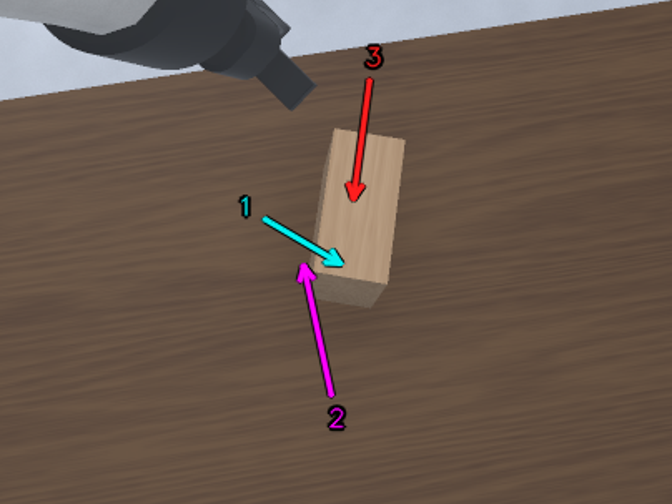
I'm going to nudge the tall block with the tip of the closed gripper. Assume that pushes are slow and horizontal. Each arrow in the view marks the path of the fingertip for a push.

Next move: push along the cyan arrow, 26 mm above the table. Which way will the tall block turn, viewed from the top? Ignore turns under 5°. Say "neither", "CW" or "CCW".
CCW
